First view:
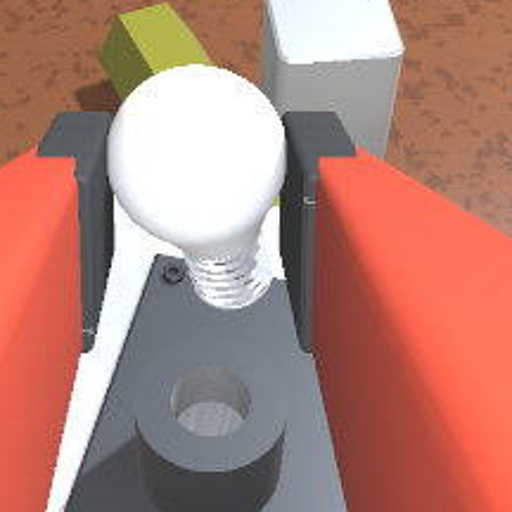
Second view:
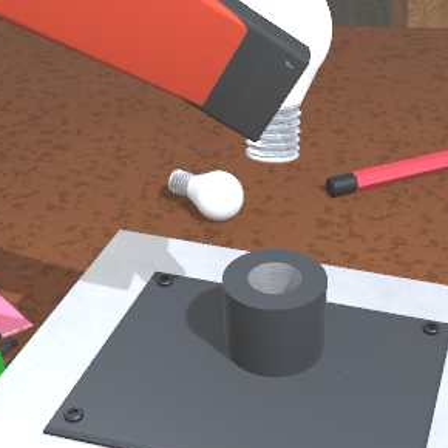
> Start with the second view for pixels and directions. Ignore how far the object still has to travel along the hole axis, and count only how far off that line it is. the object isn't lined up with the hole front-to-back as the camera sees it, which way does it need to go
back, away from the camera
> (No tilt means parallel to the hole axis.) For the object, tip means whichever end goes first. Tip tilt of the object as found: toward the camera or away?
As found, the tip is tilted 12° toward the camera.
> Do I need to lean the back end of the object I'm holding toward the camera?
Yes.
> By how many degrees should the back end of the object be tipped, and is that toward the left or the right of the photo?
2°, toward the left.
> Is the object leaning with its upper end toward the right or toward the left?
Its upper end is leaning toward the right.
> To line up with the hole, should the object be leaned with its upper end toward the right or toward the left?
Its upper end should be leaned toward the left.
